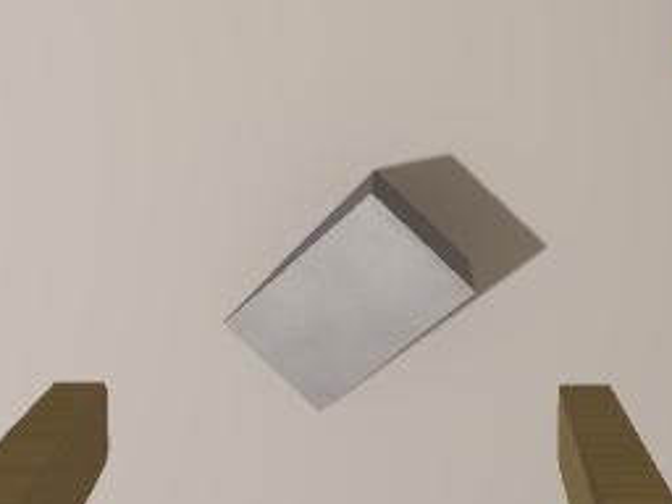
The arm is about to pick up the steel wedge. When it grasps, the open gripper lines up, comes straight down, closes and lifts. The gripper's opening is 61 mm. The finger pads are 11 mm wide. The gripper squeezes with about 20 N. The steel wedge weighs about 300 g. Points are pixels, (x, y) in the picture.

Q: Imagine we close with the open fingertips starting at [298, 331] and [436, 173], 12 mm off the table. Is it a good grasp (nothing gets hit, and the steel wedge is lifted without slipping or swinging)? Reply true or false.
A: false
